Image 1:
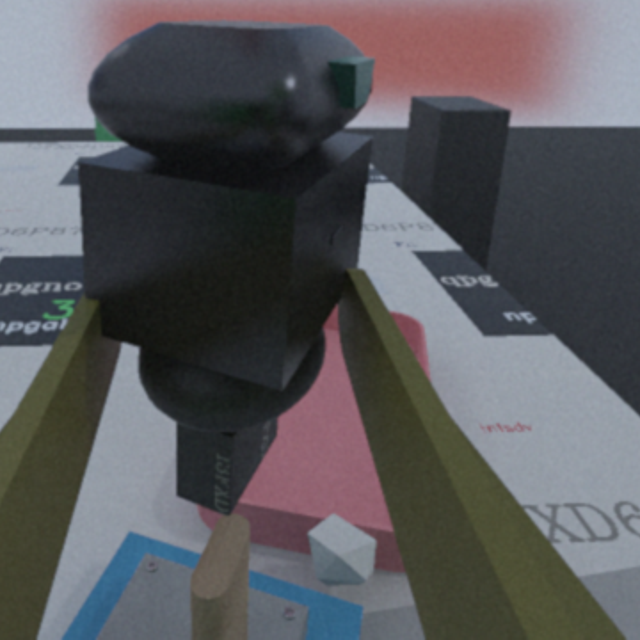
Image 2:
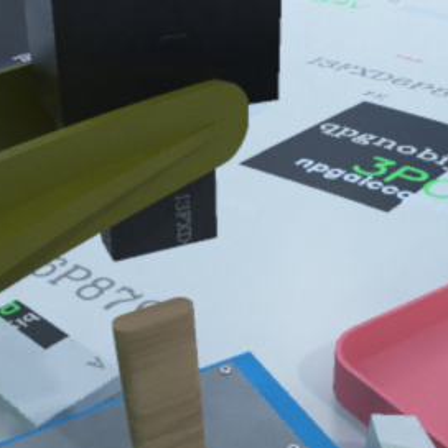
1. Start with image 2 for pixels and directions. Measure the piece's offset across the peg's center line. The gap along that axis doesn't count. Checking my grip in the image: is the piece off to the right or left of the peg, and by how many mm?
Right, 4.0 mm
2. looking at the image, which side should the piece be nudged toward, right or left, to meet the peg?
left
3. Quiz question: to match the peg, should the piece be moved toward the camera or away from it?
Toward it
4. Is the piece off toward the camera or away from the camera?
away from the camera
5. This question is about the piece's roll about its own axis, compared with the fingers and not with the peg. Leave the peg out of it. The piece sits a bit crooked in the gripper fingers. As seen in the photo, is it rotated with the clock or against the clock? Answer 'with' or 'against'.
with
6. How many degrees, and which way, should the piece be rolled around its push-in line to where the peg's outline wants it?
5° counterclockwise.
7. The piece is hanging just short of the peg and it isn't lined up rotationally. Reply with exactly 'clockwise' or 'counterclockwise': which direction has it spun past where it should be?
clockwise
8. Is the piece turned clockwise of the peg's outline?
Yes.
